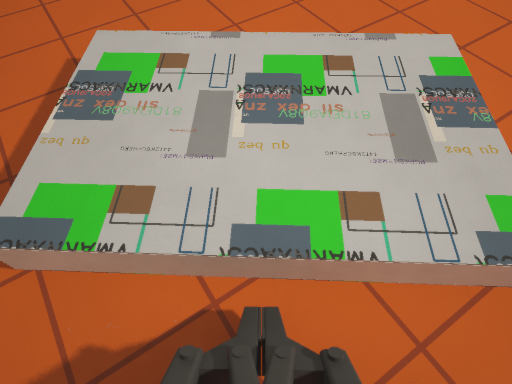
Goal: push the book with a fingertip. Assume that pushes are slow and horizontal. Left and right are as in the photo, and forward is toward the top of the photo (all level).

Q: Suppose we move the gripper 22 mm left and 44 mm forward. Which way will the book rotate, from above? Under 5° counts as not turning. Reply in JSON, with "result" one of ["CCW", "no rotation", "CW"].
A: {"result": "CW"}

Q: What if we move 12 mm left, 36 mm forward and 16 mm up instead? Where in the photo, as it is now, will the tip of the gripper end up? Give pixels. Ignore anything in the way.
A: [229, 219]

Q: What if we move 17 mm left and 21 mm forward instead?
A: [220, 269]
